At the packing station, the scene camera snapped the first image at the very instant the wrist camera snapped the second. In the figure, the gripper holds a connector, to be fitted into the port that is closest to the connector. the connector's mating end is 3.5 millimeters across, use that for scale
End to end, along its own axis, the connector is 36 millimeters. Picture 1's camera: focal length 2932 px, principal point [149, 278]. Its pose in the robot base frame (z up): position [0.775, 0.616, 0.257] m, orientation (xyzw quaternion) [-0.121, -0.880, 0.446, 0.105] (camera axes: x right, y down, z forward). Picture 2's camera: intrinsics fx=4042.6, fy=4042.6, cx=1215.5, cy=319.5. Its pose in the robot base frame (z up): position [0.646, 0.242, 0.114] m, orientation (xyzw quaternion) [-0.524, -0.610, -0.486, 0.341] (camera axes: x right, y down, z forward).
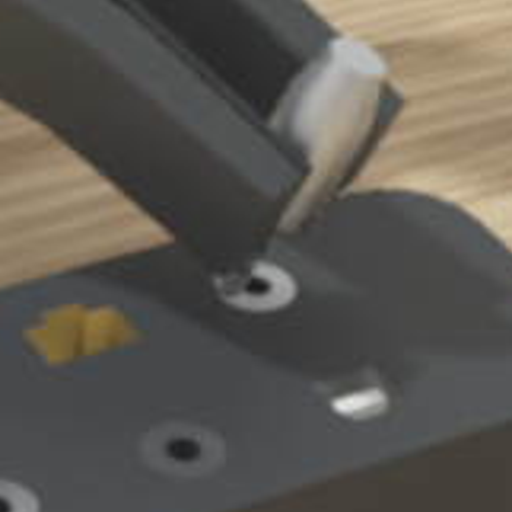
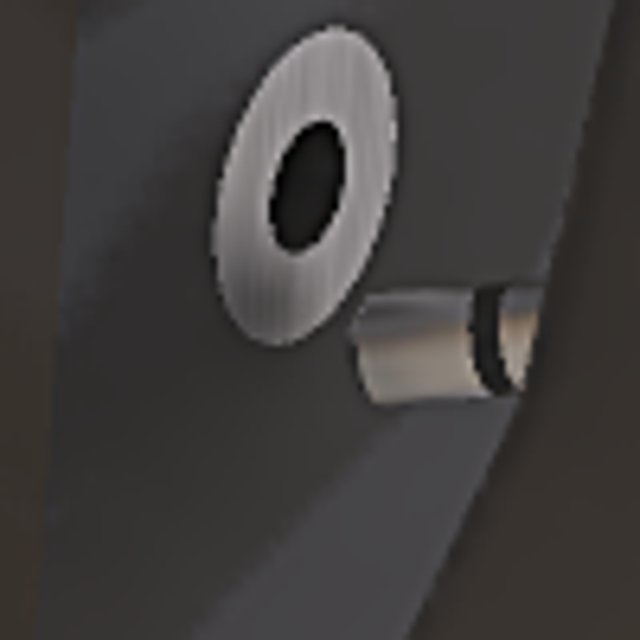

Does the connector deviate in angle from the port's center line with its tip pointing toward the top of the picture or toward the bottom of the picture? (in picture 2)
Down
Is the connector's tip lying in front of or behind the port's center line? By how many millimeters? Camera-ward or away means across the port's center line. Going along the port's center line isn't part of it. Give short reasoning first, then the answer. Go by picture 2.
Picture 2: tip at [364, 351], port at [307, 187]
Picture 1: tip at [225, 291], port at [254, 286]
Let g be the gap along the axis, d the offset away from picture 2's camera, and s the offset downward in picture 2
s ≈ 4.4 mm
In picture 2 it looks 3.0 mm out along the axis: 0.87 g + 0.5 d - 0.01 s = 3.0
In picture 1 it looks -1.1 mm out along the axis: 0.82 g - 0.56 d - 0.15 s = -1.1
Solving: g = 1.7 mm, d = 3.2 mm
Answer: 3.2 mm behind
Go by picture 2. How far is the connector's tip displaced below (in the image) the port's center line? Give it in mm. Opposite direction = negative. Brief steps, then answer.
Tip at [364, 351], port at [307, 187]
Gap along the axis ≈ 1.7 mm
Pushed straight in, it lands at [318, 338]
Its miss has a component of 143.4 px toward the bottom of the picture
Scale that way ≈ 32.44 px/mm
Offset = 143.4 / 32.44 = 4.4 mm
Answer: 4.4
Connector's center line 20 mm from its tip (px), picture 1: [297, 163]
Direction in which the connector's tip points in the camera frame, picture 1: [-0.41, 0.74, 0.53]
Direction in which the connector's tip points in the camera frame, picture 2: [-0.97, 0.09, 0.21]
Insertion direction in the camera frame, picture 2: [-0.93, -0.24, 0.29]
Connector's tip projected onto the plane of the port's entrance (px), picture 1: [223, 302]
